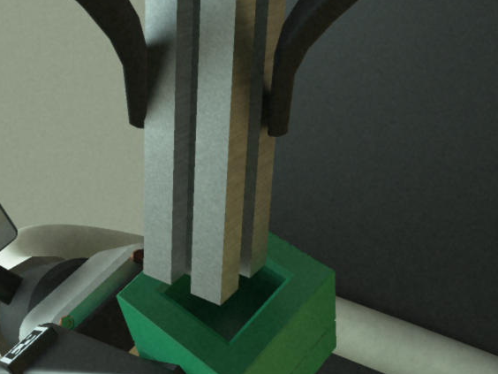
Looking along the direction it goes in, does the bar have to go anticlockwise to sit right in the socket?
No
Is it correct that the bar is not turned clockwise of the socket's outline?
Yes
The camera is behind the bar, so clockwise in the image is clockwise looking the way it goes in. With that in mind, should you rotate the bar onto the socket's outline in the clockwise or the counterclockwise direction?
Rotate it in the clockwise direction.
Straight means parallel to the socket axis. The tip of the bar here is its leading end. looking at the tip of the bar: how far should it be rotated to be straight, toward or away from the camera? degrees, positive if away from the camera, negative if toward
+20.7°
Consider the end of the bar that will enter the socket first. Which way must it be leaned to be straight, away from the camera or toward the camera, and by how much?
Away from the camera, 20.7°
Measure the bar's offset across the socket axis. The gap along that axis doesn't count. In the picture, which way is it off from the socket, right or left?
left
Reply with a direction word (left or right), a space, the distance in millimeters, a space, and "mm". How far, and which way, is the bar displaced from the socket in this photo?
left 3 mm
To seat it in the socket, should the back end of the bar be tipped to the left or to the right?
left
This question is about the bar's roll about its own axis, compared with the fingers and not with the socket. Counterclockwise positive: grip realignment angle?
+28.3°
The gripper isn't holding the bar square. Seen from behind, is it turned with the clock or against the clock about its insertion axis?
It's turned with the clock.
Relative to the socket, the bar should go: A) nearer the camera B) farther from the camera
B
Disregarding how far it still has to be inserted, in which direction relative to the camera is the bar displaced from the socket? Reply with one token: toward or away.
toward
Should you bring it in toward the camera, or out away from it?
Out away from it
